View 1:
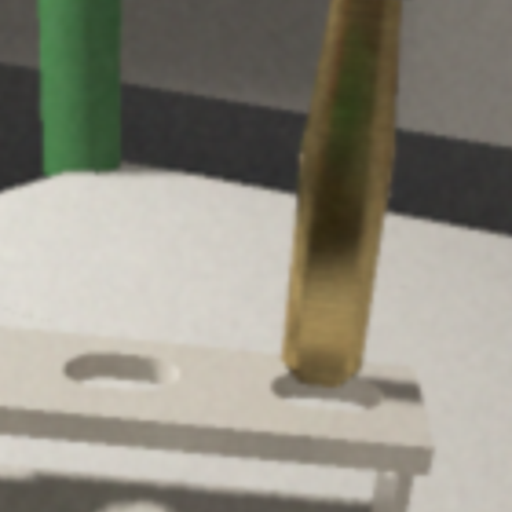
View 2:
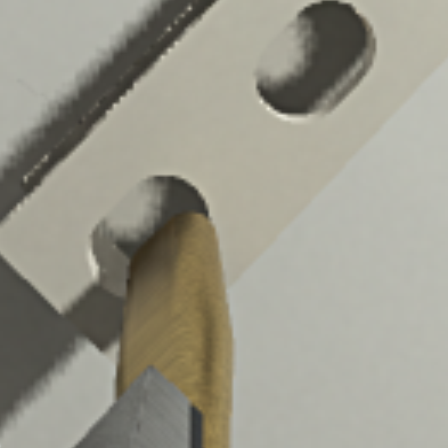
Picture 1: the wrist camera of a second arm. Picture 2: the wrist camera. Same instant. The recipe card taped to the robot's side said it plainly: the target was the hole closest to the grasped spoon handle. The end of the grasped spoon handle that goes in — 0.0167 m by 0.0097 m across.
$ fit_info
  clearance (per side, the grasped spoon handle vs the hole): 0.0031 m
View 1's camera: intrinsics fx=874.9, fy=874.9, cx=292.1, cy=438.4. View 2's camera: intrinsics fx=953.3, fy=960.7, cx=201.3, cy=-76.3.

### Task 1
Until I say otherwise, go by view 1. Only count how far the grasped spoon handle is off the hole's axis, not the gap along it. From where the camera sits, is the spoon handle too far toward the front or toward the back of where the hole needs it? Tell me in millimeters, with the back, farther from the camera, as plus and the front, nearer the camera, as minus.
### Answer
+4 mm
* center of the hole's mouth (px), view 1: (327, 390)
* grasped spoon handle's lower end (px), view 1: (319, 380)
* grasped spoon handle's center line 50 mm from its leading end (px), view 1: (351, 126)
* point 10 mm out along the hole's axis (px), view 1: (333, 345)
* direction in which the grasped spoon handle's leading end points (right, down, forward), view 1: [-0.10, 0.87, 0.49]
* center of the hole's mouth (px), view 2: (148, 236)
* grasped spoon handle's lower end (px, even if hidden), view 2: (173, 247)
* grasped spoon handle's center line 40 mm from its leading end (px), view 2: (174, 350)
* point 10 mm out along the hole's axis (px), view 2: (147, 256)
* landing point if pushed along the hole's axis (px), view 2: (173, 247)
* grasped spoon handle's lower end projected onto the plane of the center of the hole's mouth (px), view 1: (319, 380)
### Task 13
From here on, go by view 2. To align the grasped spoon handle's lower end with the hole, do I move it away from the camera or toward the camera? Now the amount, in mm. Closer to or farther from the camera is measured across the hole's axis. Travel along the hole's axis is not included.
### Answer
toward, 2 mm
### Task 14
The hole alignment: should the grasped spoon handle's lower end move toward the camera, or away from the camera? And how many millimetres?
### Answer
toward, 2 mm
